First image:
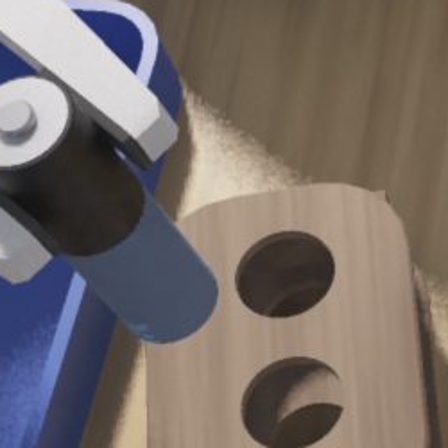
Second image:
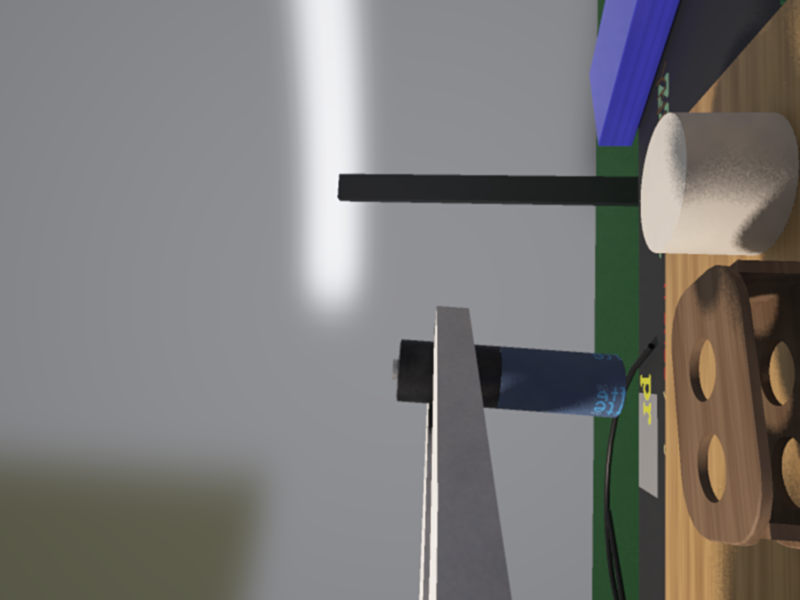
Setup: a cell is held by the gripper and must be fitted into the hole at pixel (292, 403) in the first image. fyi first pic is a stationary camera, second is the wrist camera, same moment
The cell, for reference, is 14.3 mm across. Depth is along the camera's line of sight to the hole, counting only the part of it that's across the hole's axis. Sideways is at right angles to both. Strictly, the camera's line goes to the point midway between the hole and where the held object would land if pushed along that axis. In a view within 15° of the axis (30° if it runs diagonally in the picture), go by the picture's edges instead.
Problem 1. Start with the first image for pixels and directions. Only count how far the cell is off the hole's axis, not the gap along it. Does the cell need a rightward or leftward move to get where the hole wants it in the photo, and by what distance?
Rightward, 7.9 mm
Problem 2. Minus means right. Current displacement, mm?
7.9 mm
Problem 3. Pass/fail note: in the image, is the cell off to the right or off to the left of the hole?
Off to the left
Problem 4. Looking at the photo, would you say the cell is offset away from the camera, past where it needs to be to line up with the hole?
Yes
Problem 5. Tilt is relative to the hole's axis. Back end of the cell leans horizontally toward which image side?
Left
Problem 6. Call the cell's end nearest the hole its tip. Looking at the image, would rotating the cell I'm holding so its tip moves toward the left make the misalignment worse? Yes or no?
No
